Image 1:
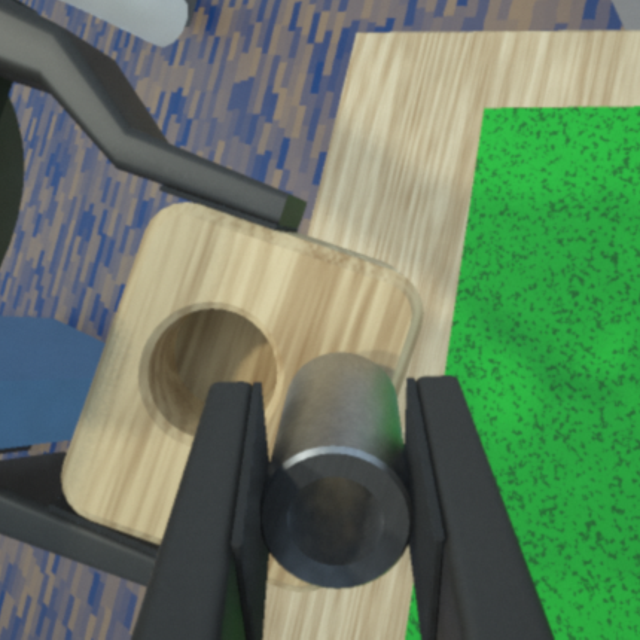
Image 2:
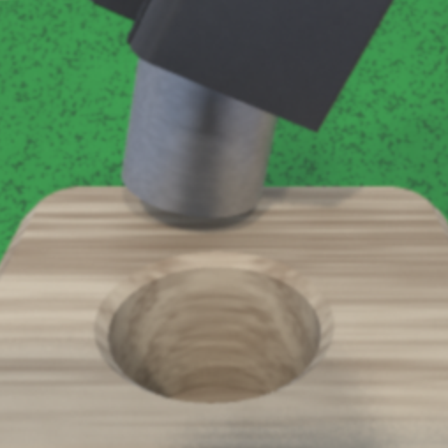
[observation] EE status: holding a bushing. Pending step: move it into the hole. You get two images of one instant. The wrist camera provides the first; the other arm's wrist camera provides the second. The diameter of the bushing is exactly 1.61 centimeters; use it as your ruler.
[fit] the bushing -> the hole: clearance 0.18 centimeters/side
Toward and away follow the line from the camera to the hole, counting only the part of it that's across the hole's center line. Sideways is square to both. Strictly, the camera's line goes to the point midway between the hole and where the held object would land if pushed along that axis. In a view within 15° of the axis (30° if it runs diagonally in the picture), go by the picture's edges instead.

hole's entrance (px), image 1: (210, 375)
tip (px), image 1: (341, 405)
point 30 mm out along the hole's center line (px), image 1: (152, 445)
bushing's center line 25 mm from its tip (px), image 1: (335, 518)
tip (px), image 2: (192, 182)
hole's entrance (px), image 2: (214, 316)
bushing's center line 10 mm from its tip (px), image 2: (206, 100)
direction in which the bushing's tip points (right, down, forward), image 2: [-0.18, 0.93, 0.33]
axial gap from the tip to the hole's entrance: 3.8 mm
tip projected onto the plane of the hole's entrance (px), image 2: (192, 211)
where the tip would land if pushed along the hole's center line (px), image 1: (341, 398)
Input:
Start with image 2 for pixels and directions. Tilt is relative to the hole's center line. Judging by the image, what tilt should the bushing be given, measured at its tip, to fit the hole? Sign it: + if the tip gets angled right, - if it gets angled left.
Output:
11°
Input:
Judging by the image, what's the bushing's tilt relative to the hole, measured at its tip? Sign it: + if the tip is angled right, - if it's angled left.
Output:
-11°
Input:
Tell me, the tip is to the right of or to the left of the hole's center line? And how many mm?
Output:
left, 2.0 mm
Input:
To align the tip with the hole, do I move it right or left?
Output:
right
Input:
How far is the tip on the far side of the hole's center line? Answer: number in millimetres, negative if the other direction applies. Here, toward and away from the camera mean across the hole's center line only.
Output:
+19.7
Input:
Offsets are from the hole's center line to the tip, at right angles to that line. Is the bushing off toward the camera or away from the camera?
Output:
away from the camera
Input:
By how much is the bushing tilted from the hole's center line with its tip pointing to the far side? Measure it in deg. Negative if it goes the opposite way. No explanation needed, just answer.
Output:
-1
